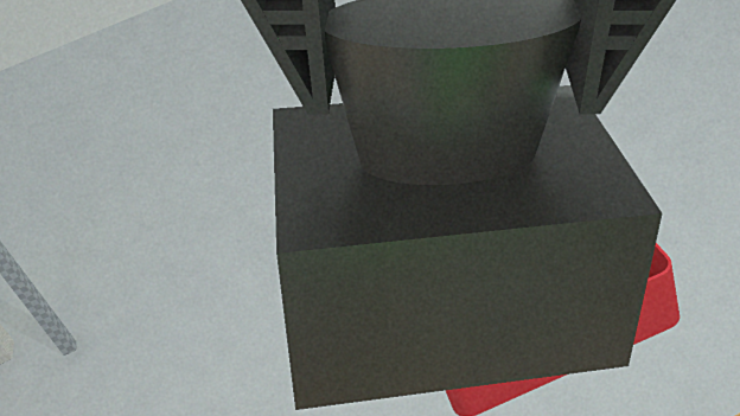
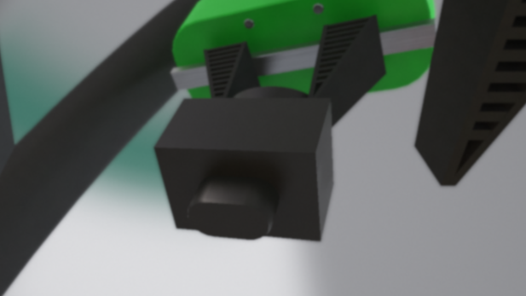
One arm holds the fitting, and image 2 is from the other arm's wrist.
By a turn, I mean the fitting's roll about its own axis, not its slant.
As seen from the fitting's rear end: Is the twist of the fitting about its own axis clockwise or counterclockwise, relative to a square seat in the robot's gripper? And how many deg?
counterclockwise, 9 degrees

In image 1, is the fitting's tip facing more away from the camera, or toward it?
away

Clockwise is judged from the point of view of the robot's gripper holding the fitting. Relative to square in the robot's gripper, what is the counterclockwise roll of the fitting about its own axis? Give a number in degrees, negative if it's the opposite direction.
9

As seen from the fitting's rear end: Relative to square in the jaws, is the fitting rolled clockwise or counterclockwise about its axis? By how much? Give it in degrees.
counterclockwise, 9 degrees

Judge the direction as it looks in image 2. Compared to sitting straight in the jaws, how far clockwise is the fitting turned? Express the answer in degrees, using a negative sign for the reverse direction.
9
